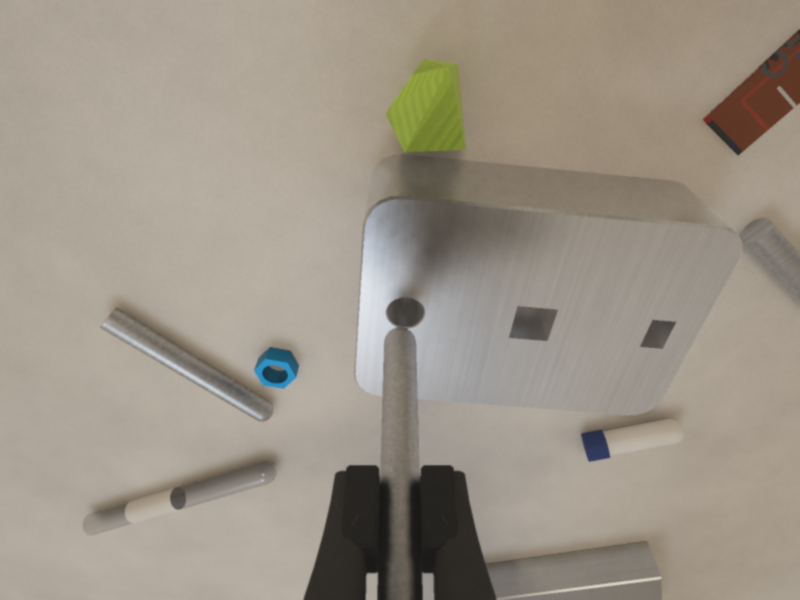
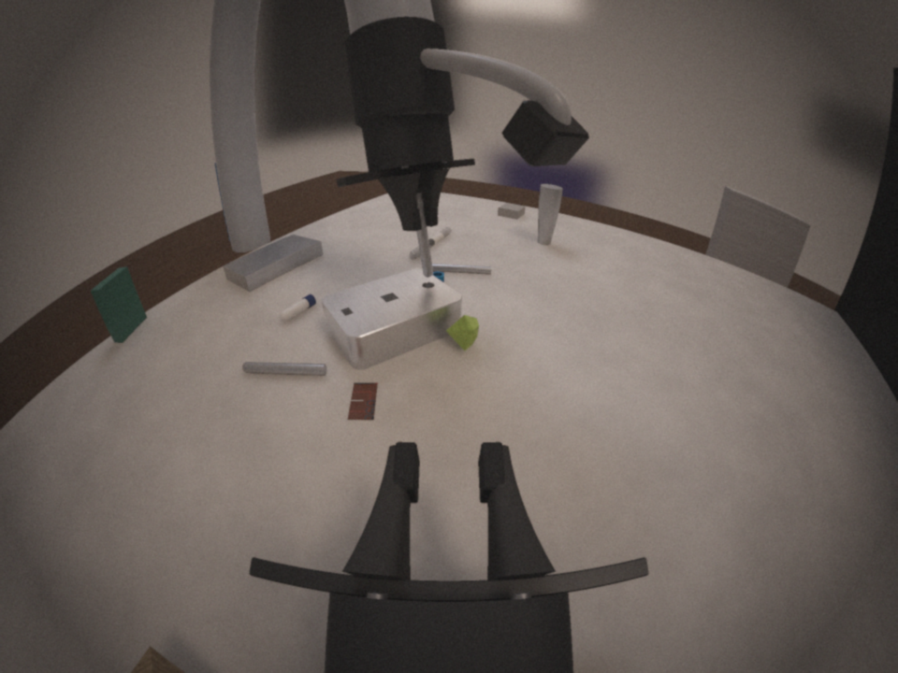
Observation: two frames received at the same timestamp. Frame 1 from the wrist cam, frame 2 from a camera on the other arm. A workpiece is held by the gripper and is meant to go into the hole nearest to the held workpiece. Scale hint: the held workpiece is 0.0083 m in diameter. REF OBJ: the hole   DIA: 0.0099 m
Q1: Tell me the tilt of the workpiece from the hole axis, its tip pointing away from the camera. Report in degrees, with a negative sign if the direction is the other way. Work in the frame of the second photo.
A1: -9

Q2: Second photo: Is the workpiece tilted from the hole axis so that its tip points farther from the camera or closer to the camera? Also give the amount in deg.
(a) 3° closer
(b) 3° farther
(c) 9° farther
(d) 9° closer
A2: d

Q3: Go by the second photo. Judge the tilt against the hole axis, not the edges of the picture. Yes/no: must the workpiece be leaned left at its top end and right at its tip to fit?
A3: no

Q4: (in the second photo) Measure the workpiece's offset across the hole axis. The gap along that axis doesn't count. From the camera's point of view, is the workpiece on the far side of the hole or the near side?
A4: The far side
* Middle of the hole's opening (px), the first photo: [405, 313]
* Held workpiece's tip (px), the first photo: [399, 330]
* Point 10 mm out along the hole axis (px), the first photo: [405, 337]
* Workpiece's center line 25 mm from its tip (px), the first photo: [399, 415]
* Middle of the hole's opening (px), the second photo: [428, 285]
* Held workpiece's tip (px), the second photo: [428, 277]
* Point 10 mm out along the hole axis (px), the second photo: [428, 273]
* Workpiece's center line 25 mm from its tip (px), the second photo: [424, 246]
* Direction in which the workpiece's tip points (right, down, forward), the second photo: [0.12, 0.87, 0.47]
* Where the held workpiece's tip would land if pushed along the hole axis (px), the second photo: [428, 284]
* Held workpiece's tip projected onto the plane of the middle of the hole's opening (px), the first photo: [400, 316]

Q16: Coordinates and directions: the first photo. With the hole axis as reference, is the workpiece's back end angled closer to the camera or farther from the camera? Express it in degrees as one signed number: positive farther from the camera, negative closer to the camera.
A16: 12

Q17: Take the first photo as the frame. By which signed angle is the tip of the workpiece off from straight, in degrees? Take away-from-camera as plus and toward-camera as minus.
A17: -12°
